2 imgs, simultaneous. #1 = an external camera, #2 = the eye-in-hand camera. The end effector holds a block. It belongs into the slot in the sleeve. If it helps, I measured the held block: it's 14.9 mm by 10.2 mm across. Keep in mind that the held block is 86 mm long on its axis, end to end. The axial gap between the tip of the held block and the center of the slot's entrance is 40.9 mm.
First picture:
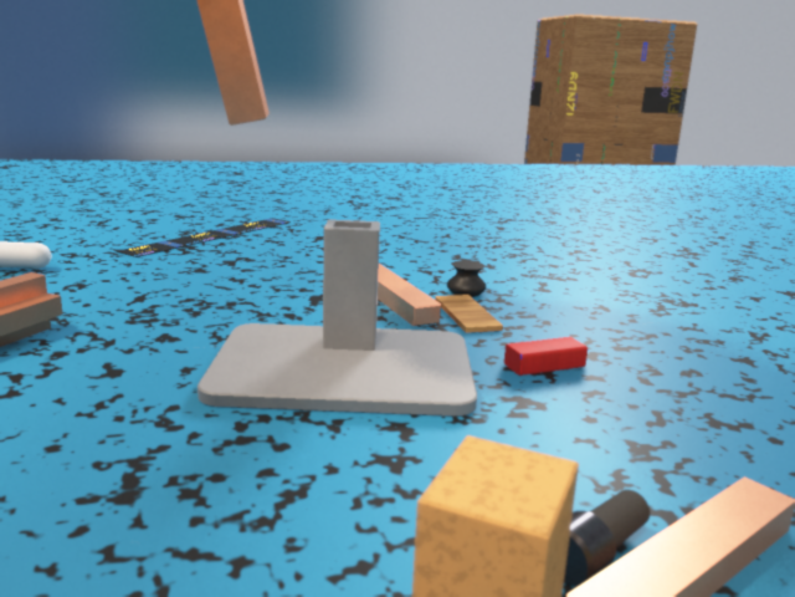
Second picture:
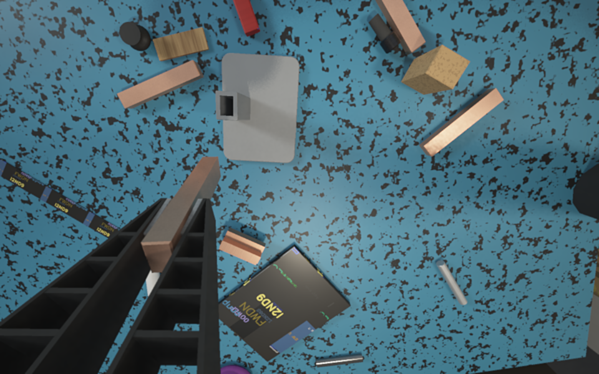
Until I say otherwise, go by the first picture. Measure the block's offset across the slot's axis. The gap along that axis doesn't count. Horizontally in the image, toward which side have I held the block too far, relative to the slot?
The left.

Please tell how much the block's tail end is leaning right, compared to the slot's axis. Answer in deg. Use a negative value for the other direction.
-13

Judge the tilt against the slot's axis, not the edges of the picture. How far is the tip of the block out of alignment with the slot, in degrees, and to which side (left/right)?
13 degrees, right

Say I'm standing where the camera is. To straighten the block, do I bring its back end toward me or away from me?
Away
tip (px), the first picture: (249, 120)
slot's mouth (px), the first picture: (352, 224)
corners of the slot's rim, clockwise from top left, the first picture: (335, 221), (371, 222), (370, 228), (332, 226)
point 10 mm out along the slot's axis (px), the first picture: (353, 201)
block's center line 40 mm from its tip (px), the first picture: (223, 14)
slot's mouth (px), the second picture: (226, 105)
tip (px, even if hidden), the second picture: (212, 166)
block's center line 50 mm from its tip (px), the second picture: (190, 205)
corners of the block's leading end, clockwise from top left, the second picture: (204, 157), (217, 157), (220, 175), (207, 175)
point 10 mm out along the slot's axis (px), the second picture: (222, 105)
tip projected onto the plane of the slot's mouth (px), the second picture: (228, 157)
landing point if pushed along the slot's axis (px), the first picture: (251, 221)

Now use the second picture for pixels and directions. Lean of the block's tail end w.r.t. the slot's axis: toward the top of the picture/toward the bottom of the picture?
down

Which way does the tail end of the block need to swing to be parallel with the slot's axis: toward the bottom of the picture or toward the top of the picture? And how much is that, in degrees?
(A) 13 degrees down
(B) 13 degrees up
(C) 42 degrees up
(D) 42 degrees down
B

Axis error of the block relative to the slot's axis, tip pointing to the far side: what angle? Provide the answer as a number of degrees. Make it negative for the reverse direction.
4

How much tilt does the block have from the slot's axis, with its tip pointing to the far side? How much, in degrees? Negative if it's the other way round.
4
